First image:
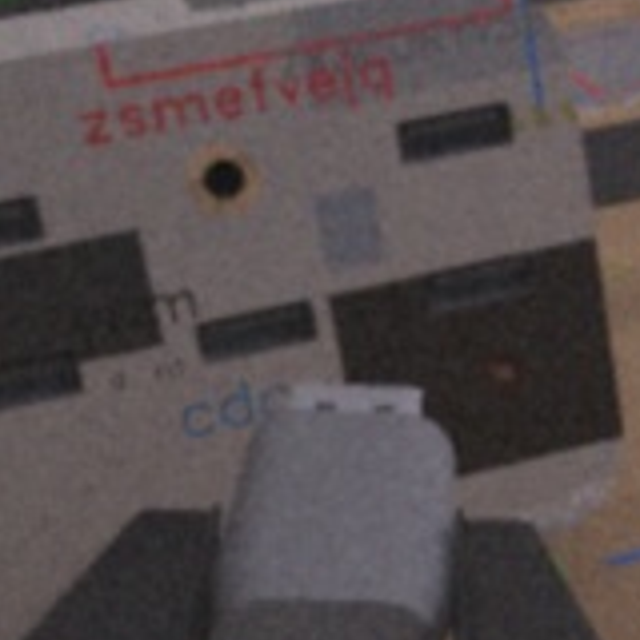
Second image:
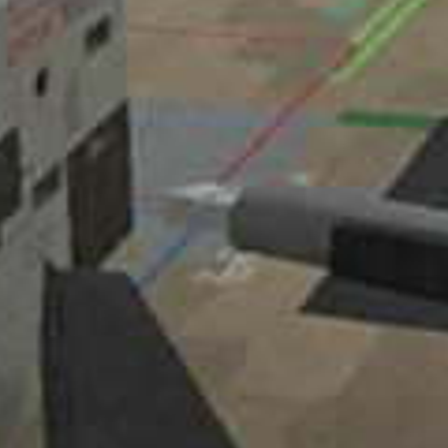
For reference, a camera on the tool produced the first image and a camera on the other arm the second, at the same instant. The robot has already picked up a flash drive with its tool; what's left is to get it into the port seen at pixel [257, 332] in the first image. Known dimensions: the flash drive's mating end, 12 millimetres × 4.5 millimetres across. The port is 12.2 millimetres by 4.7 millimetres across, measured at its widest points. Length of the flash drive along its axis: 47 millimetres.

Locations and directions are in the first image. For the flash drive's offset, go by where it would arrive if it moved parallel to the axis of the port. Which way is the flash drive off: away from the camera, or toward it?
away

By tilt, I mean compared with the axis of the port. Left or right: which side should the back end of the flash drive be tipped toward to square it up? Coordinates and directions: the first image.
Right

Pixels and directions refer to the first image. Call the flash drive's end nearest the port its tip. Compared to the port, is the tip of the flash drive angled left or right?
Right.

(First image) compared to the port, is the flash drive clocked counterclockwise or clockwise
clockwise

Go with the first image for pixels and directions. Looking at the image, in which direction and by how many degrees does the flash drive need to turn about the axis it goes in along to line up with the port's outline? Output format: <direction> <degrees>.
counterclockwise 12

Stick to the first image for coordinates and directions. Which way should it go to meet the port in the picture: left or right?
Left

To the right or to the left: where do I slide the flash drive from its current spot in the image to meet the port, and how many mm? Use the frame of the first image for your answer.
To the left, 6 mm

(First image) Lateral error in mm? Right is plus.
6 mm
